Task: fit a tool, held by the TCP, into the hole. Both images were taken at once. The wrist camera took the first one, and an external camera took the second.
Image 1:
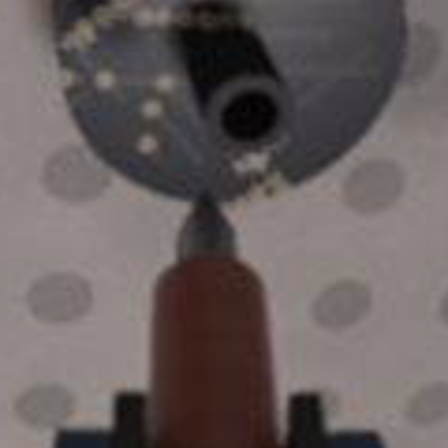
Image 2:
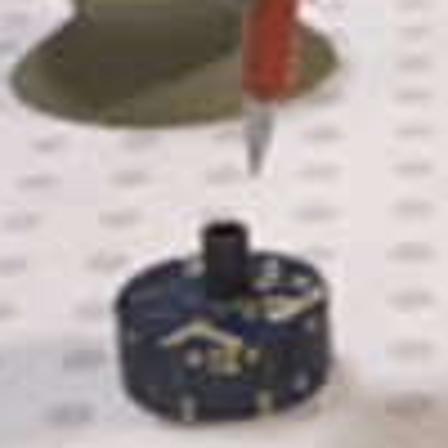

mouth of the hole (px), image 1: (250, 116)
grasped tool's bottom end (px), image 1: (204, 192)
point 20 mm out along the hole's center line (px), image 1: (295, 220)
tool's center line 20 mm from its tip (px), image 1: (209, 307)
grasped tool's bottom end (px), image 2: (253, 178)
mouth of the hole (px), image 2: (224, 230)
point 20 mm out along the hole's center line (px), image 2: (217, 131)
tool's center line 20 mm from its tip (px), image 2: (264, 81)
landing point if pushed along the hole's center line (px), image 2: (256, 218)
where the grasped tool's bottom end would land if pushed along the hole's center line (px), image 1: (190, 151)

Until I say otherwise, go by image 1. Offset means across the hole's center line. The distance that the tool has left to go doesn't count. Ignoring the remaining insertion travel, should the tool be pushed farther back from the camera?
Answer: No.

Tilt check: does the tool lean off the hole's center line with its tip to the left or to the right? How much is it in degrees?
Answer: right, 8 deg

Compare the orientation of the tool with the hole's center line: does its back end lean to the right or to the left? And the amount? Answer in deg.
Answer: left, 8 deg

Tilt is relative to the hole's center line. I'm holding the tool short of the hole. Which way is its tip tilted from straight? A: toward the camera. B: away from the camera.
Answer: B

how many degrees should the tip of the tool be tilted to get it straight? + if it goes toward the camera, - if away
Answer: +5°
